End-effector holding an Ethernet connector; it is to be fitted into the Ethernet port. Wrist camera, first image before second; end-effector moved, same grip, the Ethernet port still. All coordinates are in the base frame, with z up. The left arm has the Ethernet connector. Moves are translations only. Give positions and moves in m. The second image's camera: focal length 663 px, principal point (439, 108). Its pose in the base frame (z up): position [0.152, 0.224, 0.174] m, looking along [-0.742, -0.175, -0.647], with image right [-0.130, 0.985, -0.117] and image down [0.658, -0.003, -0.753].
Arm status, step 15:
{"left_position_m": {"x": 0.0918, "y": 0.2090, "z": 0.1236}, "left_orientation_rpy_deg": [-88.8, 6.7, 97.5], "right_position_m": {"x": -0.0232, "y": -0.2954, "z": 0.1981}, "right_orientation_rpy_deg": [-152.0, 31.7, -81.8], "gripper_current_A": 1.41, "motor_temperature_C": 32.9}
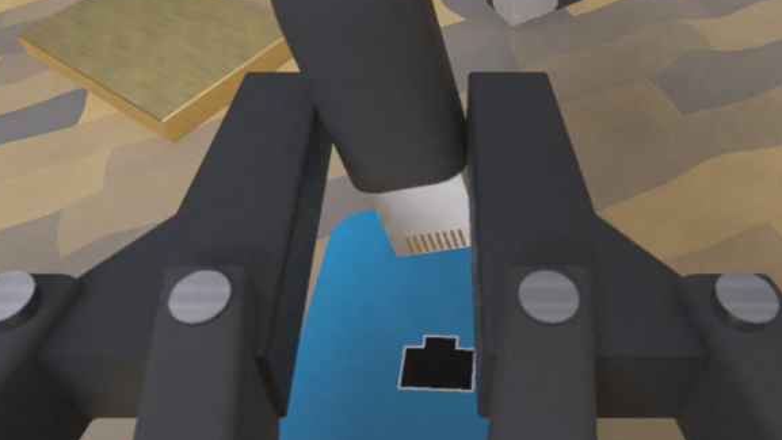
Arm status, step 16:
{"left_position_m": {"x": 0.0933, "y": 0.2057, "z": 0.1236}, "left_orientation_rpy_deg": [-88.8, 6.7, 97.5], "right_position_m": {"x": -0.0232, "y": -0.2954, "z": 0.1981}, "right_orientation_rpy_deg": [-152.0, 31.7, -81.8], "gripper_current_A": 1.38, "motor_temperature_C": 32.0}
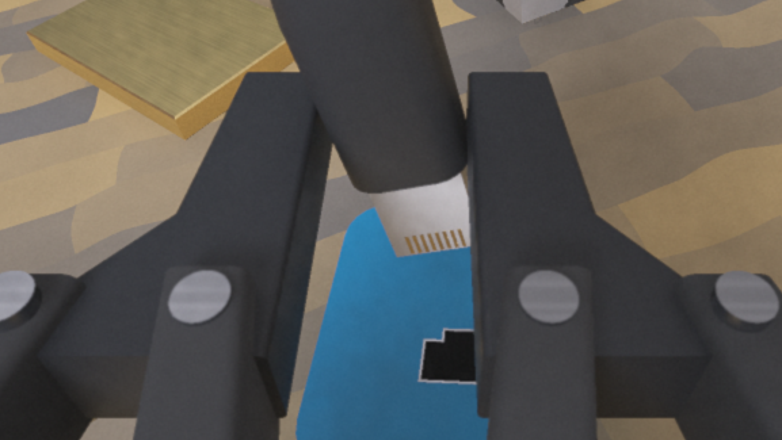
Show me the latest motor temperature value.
32.0 C

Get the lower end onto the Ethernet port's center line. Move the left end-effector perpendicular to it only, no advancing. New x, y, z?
{"x": 0.0922, "y": 0.2044, "z": 0.1236}

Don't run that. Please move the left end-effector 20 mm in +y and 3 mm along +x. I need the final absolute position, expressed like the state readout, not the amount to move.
{"x": 0.0963, "y": 0.2257, "z": 0.1236}
